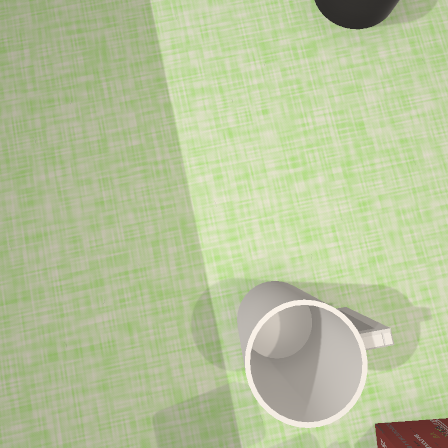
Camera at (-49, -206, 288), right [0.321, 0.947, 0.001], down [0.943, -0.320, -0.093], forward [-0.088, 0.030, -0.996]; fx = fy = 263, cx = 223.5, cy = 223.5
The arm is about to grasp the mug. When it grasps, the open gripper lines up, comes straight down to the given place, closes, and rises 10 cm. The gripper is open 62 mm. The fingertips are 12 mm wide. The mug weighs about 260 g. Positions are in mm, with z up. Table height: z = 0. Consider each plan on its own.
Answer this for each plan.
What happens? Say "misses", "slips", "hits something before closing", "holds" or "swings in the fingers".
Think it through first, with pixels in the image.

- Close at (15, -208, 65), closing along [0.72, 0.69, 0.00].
Open fingertips: (213, 305) and (280, 341)
Their height above the table: 65 mm
Way in: clear.
The fingers overlap it by 39 mm from their tips.
Width at the pads: 4 mm
Once gripped, the pads press on it head-on.
Weight: about 260 g
Center of mass: (292, 332), 44 mm horizontally from the middle of where it's gripped
The pads can hold that.
Answer: holds

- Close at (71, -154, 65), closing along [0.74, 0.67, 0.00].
Open fingertips: (299, 349) and (367, 388)
Their height above the table: 65 mm
Way in: clear.
The fingers overlap it by 39 mm from their tips.
Width at the pads: 4 mm
Once gripped, the pads press on it head-on.
Weight: about 260 g
Center of mass: (292, 332), 35 mm horizontally from the middle of where it's gripped
The pads can hold that.
Answer: holds
